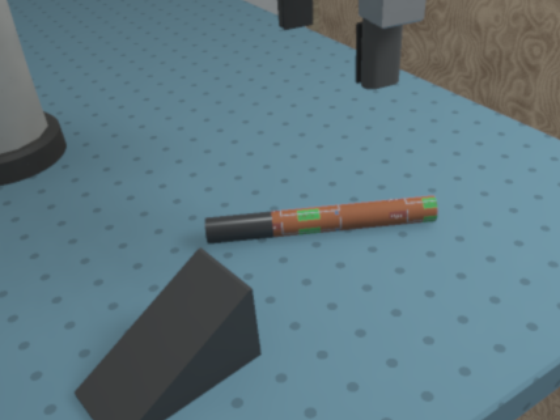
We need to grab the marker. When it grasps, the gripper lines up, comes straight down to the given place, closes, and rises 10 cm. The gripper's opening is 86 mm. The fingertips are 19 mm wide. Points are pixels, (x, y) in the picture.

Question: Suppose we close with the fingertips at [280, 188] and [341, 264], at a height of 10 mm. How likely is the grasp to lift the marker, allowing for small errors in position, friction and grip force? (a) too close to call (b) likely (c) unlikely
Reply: a
